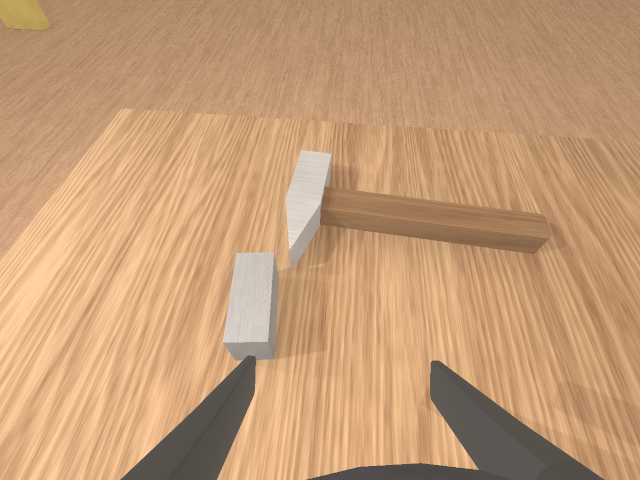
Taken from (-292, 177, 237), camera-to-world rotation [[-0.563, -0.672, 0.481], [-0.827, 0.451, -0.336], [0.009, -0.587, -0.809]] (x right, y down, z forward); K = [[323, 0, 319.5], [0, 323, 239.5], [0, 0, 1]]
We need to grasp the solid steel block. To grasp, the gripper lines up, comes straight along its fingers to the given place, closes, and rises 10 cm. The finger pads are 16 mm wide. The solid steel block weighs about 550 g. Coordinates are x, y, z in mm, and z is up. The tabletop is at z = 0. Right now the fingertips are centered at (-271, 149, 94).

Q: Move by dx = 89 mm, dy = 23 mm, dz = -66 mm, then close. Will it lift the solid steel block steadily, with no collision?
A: Yes

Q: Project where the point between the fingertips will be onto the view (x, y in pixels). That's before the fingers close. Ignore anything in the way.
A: (232, 306)

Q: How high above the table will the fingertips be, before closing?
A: 28 mm

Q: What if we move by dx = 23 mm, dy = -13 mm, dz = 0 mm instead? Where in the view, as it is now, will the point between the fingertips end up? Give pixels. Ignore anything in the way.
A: (335, 316)

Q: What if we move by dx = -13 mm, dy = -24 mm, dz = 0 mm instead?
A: (406, 369)
